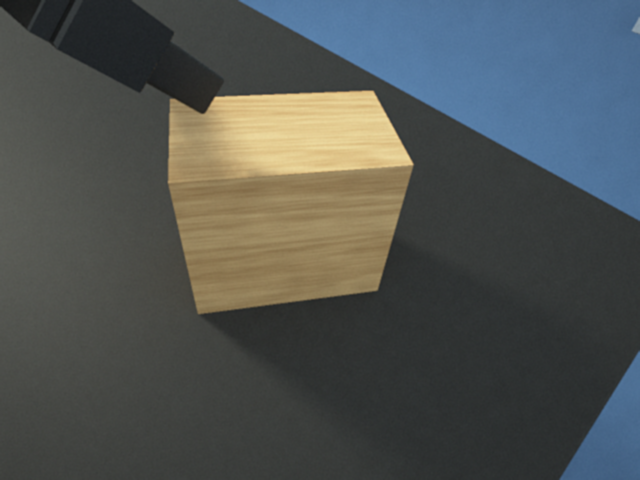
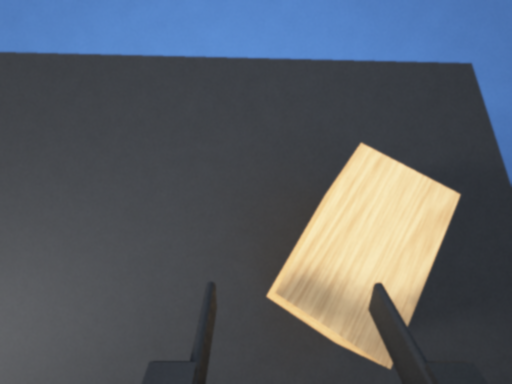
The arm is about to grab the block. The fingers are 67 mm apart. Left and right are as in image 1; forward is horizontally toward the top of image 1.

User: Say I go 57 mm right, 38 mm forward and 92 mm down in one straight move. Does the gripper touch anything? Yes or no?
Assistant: Yes
